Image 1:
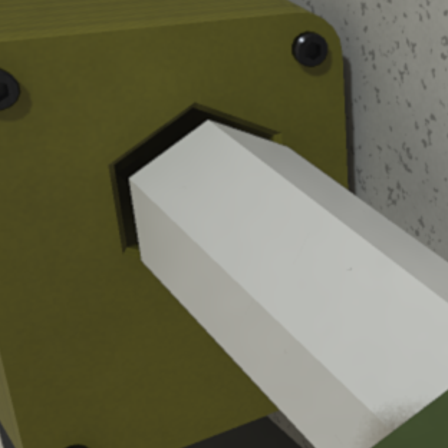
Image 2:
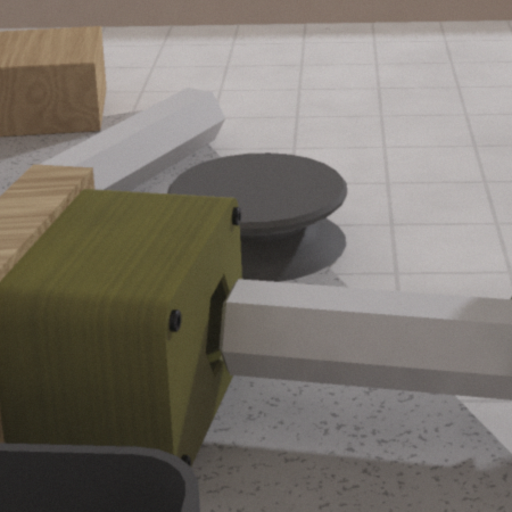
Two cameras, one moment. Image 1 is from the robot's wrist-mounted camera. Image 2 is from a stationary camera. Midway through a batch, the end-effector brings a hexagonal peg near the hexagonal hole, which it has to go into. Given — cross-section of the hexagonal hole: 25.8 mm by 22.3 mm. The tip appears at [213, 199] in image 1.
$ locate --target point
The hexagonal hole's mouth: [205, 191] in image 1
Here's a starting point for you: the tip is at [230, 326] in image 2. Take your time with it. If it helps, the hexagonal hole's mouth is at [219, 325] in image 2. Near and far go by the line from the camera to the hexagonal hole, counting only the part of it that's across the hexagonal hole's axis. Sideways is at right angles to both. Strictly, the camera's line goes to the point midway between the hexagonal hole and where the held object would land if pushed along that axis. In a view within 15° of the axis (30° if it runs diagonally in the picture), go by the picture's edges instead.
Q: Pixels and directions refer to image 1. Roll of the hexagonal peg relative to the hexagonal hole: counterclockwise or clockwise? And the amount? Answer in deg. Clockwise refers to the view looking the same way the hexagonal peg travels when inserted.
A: 0°

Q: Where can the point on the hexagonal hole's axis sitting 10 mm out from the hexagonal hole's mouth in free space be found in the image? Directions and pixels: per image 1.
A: [234, 217]

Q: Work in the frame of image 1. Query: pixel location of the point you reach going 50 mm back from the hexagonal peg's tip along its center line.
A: [399, 360]

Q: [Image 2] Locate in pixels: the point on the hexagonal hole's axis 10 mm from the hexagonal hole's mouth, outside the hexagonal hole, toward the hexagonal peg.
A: [255, 328]

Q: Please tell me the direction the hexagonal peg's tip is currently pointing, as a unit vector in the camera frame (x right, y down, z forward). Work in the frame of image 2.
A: [-0.98, -0.05, 0.19]

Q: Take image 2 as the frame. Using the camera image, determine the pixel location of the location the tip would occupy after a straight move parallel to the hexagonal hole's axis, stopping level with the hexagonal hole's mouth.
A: [219, 325]

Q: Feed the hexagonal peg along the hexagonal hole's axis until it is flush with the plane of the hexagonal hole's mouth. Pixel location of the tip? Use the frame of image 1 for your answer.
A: [205, 191]
